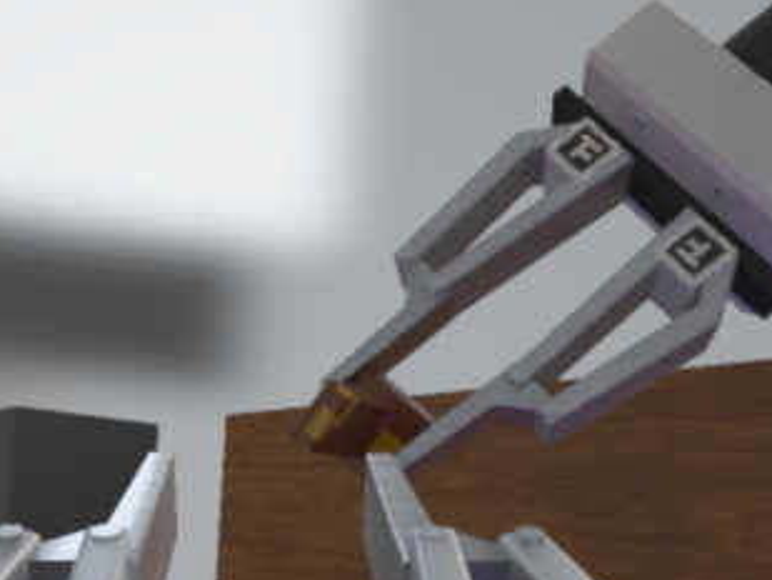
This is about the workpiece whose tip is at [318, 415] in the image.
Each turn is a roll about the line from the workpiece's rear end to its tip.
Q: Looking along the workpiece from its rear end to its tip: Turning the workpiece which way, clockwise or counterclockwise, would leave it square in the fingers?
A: Counterclockwise
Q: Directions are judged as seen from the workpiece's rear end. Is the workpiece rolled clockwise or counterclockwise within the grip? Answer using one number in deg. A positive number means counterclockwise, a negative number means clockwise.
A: -8
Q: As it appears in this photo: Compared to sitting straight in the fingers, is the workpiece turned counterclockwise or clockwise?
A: Counterclockwise
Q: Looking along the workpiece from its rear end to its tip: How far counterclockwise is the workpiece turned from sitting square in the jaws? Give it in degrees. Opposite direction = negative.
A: -8
